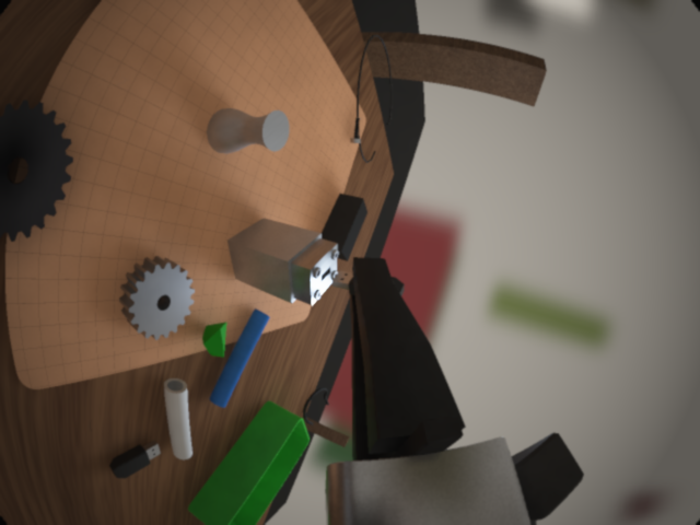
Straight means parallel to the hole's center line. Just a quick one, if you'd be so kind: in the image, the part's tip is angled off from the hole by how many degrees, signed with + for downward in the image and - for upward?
+6°
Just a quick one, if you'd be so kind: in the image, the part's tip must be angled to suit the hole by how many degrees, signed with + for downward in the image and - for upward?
-6°
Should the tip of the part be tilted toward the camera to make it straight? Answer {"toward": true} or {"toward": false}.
{"toward": true}
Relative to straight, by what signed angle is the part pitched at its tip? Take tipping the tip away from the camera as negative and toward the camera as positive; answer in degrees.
-5°
